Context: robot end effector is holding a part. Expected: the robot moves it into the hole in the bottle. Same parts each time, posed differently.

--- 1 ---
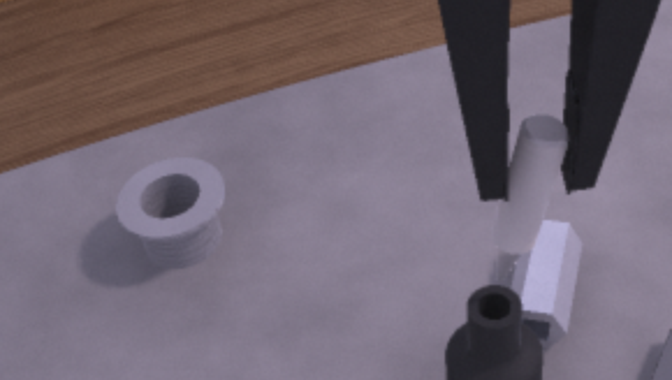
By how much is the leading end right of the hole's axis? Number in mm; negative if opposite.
+2
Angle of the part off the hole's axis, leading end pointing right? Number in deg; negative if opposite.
-11
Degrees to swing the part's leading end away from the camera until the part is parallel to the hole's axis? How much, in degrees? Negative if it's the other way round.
+2
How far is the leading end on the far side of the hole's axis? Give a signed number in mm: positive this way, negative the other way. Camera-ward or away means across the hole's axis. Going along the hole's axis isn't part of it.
+4
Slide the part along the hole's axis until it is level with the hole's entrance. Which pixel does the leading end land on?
(500, 294)

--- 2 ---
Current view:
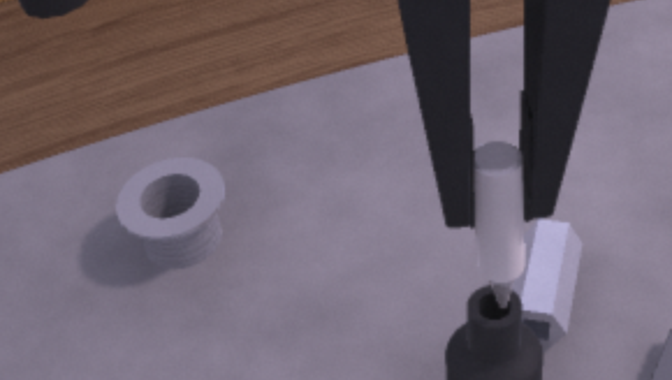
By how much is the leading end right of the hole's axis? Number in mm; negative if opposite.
+2
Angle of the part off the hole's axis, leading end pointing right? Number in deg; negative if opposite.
+2
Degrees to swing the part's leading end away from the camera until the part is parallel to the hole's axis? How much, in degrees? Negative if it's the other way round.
0
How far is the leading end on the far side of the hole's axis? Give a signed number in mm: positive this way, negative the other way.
-4
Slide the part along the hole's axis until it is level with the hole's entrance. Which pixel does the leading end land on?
(502, 318)

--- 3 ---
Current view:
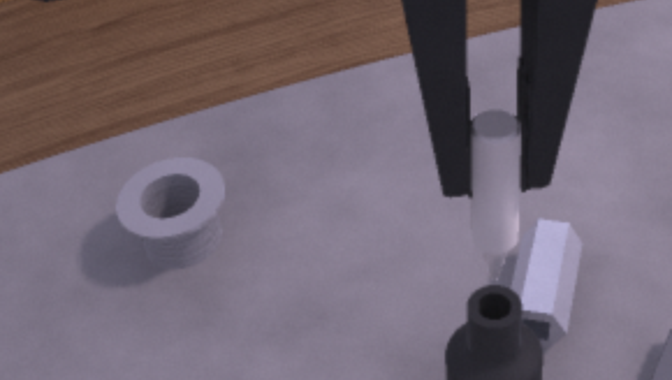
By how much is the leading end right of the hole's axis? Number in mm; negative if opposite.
0
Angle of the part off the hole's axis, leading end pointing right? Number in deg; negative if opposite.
0
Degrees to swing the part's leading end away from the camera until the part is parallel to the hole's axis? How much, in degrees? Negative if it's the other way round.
0
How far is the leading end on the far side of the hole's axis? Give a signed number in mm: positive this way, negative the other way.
0
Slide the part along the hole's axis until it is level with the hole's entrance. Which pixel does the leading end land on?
(494, 306)

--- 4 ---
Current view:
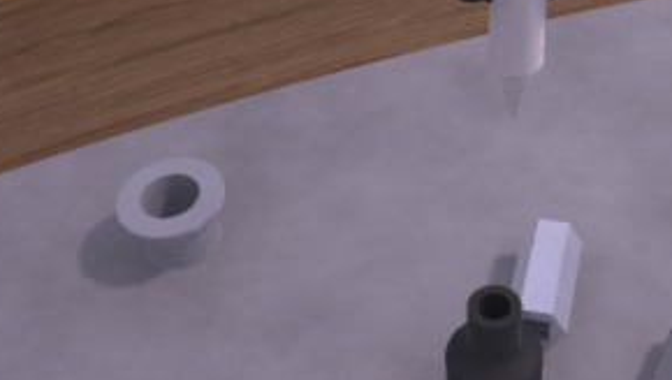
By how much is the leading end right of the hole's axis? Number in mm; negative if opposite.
+4
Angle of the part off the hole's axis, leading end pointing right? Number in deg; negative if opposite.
0
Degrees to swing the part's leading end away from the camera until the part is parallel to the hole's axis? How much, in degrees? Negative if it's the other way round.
0
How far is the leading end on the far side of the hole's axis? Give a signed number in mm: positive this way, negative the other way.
+4
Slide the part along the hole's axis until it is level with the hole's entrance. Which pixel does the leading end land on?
(509, 296)

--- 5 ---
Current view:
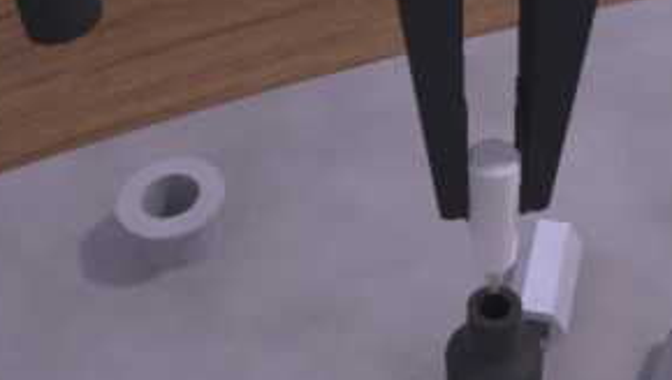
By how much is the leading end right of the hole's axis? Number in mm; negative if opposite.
0
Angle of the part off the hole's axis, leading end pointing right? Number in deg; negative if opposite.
0
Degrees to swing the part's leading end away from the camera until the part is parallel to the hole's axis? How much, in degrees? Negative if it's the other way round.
-6
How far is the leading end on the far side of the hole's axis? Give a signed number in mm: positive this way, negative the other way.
-2
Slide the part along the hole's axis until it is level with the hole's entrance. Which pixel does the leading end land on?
(493, 311)

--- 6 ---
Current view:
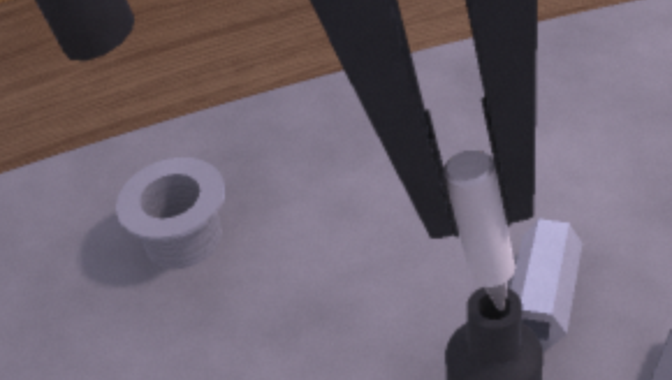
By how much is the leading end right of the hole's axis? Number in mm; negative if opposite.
+2
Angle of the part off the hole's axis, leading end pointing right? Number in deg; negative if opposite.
+9
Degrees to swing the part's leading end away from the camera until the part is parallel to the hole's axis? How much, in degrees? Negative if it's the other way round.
-1
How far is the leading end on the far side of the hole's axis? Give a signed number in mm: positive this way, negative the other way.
-3
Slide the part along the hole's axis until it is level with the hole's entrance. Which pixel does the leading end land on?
(501, 314)
